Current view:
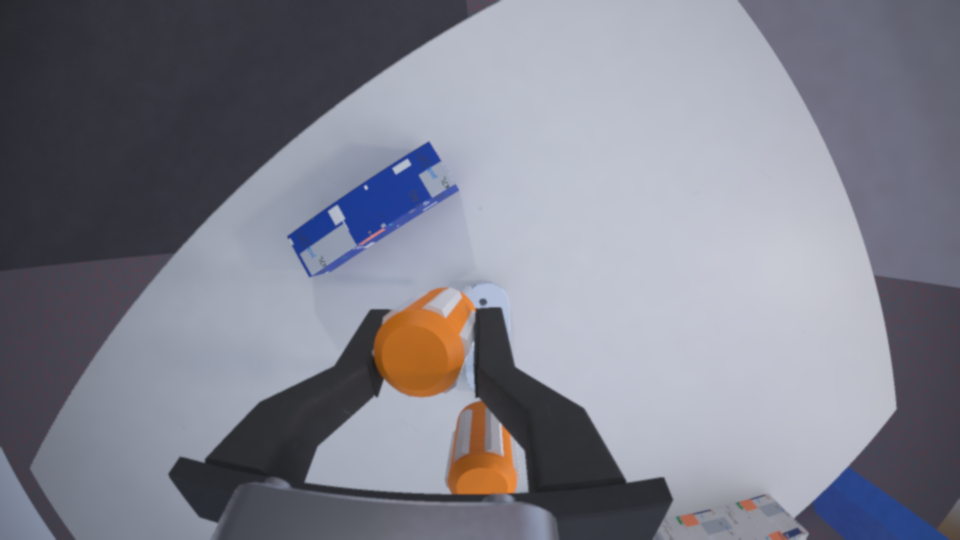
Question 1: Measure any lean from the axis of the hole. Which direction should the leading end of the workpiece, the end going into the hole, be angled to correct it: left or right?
left
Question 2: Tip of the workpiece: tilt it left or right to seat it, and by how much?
Left by 3.3°
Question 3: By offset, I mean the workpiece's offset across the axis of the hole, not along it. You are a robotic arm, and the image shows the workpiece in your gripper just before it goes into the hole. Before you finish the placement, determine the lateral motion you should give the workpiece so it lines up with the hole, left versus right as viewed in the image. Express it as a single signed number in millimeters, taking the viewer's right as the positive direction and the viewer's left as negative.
+7.2 mm
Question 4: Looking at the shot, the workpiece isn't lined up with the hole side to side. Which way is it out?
Left
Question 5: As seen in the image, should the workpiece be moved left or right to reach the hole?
Right
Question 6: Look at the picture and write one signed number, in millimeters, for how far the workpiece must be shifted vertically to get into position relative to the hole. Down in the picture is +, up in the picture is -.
+8.7 mm
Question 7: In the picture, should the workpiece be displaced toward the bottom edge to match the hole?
Yes
